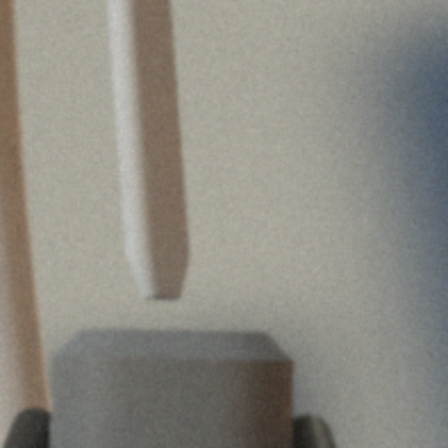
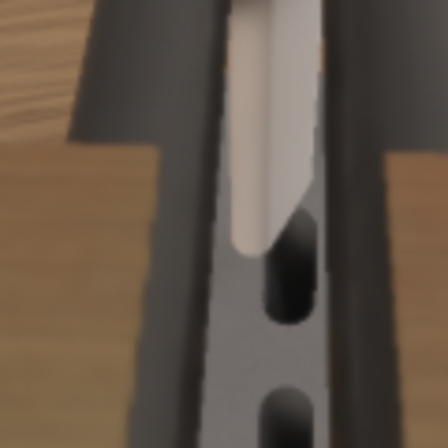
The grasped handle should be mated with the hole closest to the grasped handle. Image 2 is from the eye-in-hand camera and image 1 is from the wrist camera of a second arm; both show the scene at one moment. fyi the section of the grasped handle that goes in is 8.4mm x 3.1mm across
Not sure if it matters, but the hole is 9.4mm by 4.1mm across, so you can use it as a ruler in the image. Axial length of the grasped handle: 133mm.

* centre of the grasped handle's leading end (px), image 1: (161, 298)
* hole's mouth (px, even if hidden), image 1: (147, 331)
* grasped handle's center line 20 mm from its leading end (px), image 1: (145, 80)
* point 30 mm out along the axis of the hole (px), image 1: (155, 4)
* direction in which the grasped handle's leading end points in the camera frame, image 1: [0.07, 1.00, -0.05]
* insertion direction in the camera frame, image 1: [-0.02, 1.00, 0.02]
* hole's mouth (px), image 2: (289, 265)
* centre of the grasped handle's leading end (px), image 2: (271, 223)
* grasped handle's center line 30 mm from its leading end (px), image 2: (275, 71)
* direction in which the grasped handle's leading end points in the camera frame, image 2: [-0.02, 0.55, 0.84]
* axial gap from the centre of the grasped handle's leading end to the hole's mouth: 3.0 mm
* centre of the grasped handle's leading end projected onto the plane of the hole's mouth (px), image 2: (274, 239)
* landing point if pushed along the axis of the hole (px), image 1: (161, 331)
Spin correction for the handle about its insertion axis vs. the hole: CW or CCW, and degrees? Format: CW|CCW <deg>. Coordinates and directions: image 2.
CCW 30.5
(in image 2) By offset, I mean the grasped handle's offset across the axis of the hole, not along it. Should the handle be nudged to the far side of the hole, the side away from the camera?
No
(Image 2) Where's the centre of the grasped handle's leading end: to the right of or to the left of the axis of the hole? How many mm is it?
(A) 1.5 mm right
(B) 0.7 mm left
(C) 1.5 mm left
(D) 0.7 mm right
B
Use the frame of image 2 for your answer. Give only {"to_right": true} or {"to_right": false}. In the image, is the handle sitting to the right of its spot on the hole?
{"to_right": false}
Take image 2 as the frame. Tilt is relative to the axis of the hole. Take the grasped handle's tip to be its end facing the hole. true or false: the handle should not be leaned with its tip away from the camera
true
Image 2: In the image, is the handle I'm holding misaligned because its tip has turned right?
No
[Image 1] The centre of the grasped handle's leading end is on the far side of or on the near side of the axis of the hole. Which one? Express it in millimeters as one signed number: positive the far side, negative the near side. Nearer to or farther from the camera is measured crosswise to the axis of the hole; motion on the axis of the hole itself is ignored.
-2.1
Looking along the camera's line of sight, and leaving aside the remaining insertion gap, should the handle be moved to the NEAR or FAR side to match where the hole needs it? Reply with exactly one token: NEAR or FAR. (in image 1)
FAR
